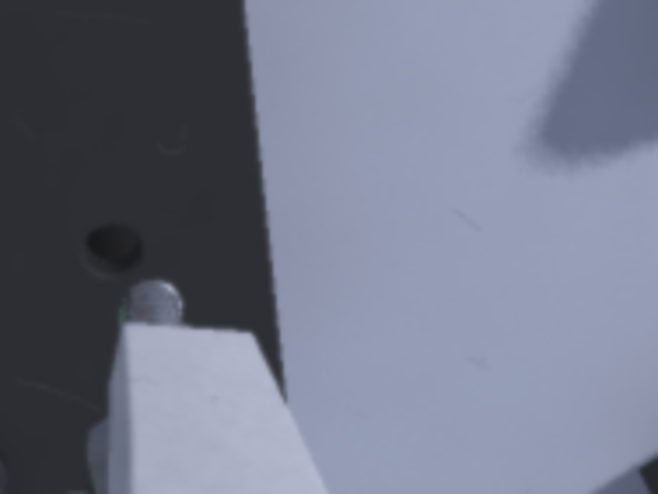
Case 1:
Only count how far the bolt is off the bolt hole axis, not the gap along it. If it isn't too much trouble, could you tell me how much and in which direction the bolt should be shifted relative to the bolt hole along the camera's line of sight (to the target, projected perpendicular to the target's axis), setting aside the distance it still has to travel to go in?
6 mm away from the camera
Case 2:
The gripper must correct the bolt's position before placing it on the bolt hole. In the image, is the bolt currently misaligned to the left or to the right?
To the right
